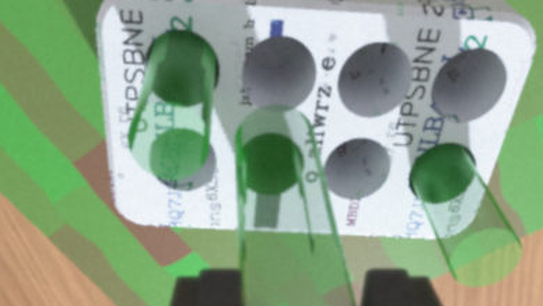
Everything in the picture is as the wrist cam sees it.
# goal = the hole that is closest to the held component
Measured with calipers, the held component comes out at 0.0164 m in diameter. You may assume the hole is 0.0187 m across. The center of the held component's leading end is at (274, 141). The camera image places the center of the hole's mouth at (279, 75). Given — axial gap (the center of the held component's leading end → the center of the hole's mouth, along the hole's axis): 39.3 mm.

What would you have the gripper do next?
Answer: Shift the held component 3 mm right and 1 mm away from the camera. Then push it straight in.
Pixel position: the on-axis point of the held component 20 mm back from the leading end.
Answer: (281, 194)
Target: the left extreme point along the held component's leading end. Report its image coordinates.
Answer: (238, 147)
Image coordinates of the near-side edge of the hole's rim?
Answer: (274, 35)
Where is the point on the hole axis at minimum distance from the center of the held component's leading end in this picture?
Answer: (289, 146)
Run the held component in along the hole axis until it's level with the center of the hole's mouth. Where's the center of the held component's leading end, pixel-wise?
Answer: (267, 72)
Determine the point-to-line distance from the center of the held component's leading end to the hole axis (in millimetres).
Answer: 3
